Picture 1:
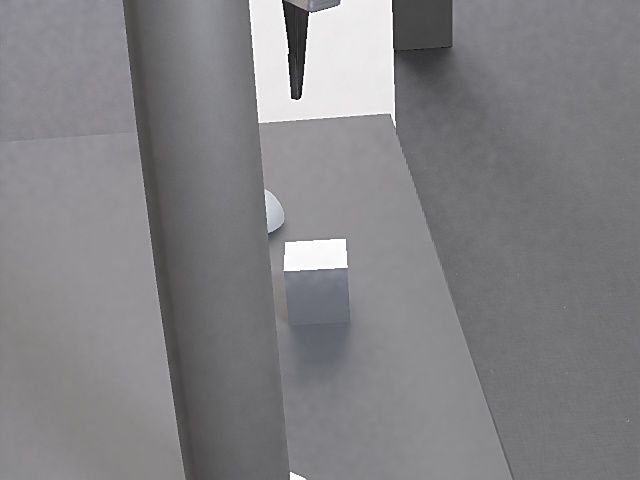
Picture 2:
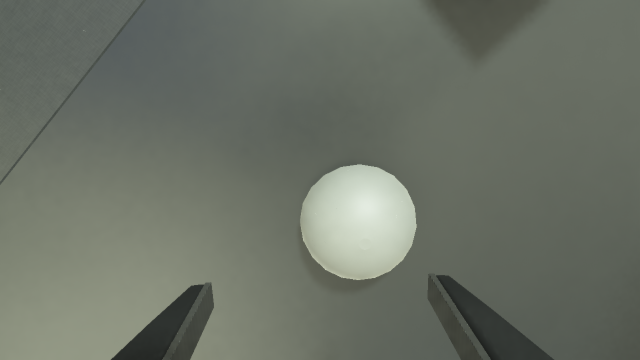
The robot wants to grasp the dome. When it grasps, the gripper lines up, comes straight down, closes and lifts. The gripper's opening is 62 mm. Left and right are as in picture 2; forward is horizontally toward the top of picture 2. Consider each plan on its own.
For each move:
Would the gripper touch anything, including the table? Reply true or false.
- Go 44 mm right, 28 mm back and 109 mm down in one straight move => true
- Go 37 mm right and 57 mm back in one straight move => false
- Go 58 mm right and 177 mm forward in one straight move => false
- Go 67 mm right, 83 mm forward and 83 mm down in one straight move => false
